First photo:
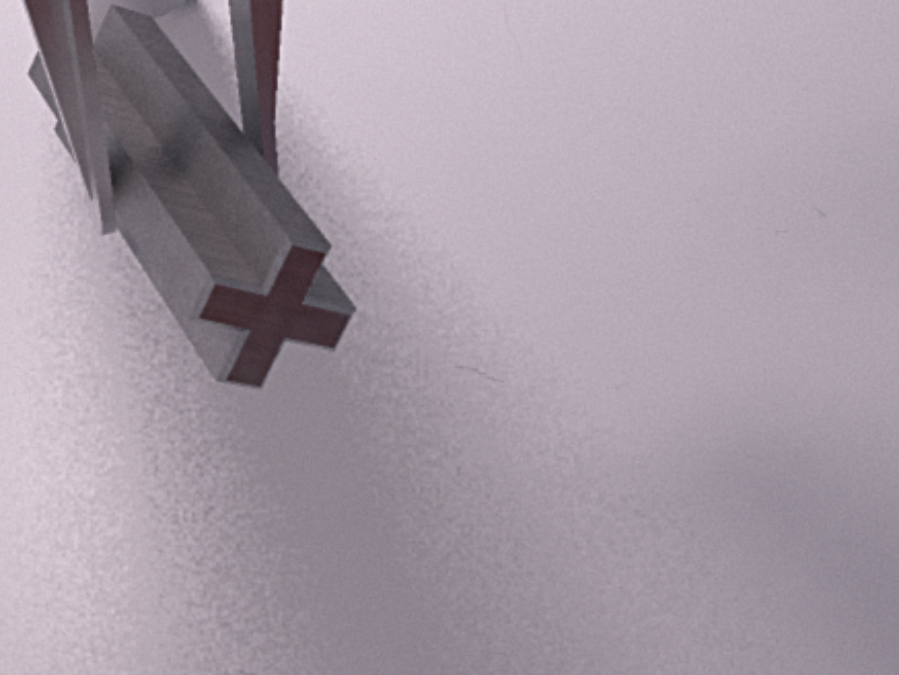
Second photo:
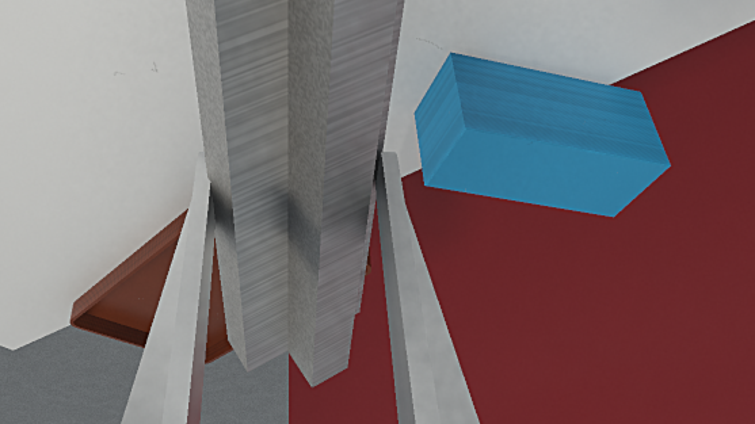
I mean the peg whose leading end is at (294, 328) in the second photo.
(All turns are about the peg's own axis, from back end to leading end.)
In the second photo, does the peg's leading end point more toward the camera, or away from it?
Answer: Away
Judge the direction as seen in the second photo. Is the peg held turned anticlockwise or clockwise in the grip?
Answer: Anticlockwise
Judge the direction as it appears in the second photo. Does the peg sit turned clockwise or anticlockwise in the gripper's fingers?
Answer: Anticlockwise
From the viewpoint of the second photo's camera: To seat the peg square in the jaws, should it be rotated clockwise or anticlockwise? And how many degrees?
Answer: Clockwise, 31°
